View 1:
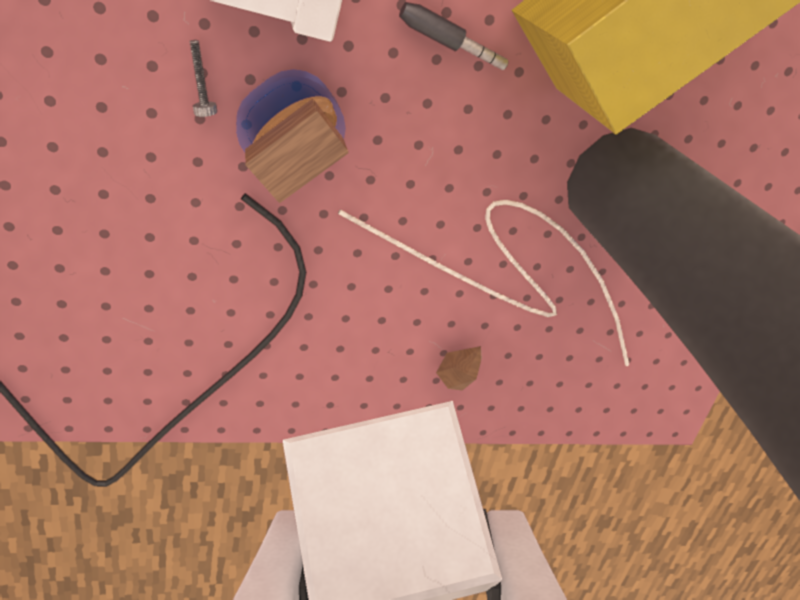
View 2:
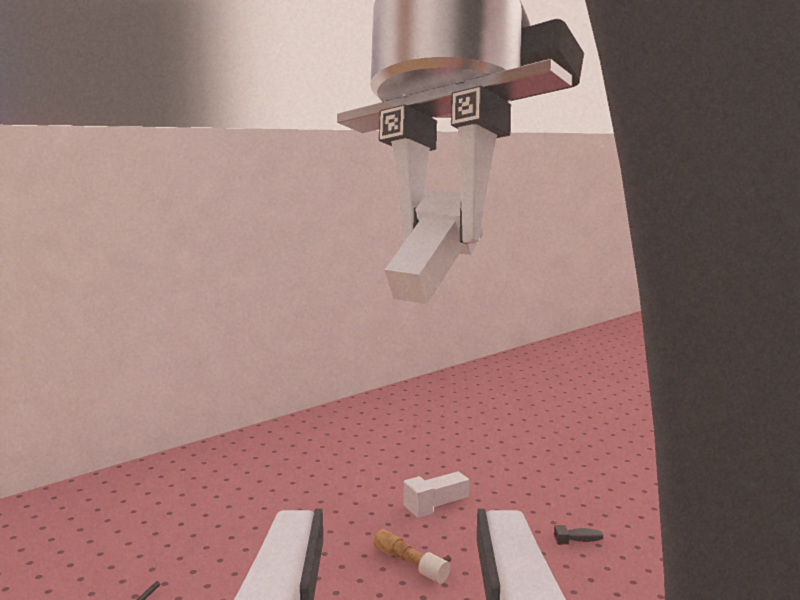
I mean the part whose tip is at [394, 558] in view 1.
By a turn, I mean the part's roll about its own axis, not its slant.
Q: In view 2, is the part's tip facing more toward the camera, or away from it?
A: Toward
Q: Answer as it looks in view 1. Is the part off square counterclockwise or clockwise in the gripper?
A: Counterclockwise
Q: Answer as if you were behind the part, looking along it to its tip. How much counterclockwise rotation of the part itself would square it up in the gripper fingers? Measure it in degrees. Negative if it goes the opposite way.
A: -13
